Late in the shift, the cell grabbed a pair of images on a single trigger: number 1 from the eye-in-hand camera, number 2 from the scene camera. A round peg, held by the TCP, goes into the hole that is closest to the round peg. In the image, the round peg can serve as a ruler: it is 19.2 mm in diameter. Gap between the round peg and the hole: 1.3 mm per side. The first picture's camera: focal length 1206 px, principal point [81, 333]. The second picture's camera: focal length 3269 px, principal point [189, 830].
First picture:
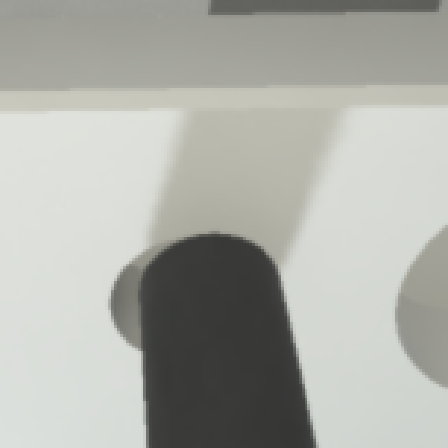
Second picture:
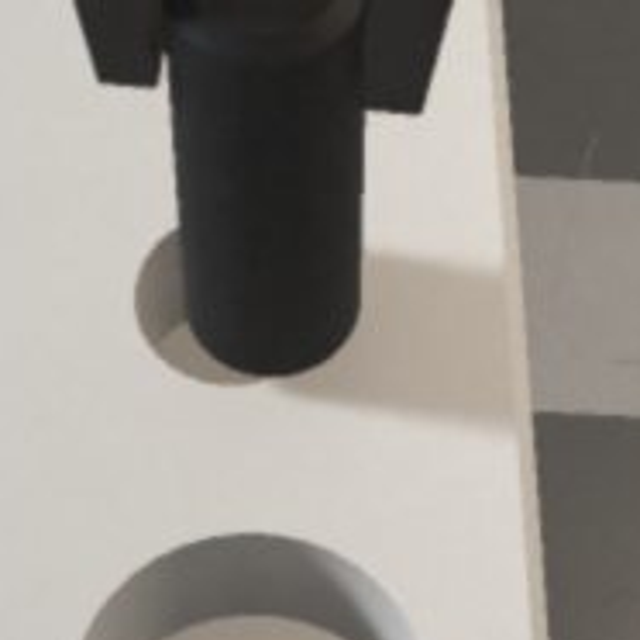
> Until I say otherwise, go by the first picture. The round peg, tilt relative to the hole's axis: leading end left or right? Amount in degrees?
0°

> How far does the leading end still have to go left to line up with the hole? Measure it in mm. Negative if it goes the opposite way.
2.9

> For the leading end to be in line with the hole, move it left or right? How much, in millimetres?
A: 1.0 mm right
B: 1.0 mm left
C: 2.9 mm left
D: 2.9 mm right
C

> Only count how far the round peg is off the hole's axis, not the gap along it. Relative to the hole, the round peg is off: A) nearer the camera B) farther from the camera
A
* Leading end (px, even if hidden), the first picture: [208, 283]
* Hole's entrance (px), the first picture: [189, 303]
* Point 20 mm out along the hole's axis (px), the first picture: [200, 400]
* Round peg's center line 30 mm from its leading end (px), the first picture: [229, 438]
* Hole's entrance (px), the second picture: [233, 297]
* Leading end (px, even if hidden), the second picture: [272, 308]
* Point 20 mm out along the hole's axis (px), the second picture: [229, 198]
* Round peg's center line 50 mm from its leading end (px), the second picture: [266, 40]
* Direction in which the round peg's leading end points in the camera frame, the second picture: [0.04, 0.36, 0.93]
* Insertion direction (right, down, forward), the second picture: [0.04, 0.36, 0.93]
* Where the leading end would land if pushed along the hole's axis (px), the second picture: [272, 314]
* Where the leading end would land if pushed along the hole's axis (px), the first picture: [207, 278]
